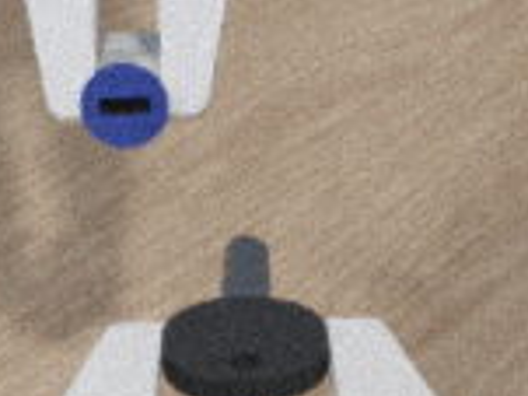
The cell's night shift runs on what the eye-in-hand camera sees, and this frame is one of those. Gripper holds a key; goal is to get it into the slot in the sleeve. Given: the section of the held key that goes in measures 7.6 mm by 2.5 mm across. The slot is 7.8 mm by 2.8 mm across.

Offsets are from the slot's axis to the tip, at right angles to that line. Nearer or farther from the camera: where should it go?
nearer
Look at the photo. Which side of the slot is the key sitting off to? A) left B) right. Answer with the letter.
B
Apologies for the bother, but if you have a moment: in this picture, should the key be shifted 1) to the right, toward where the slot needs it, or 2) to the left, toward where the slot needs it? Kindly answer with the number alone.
2
